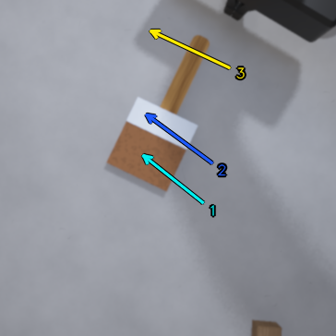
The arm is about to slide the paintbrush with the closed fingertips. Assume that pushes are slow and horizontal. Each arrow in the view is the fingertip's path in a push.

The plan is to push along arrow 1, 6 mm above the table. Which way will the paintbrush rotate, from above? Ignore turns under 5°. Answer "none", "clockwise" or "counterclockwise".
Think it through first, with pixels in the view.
The push goes from (202, 202) to (143, 155).
In the view, it goes mostly left.
The center of mass is at (162, 122).
The push's line passes below the center of mass.
Pushing left, below the center of mass, turns it clockwise.
Answer: clockwise
